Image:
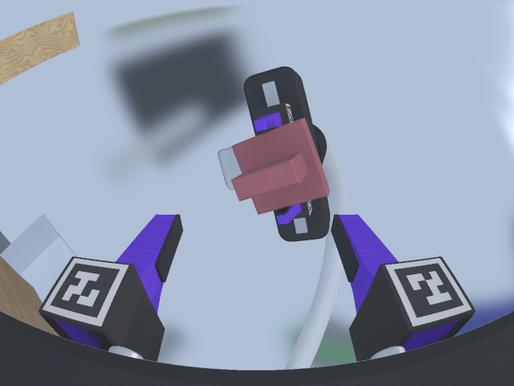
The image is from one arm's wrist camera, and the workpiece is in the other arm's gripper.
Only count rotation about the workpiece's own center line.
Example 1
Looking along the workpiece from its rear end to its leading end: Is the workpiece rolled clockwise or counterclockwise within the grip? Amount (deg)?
clockwise, 8°
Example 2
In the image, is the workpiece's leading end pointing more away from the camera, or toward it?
toward
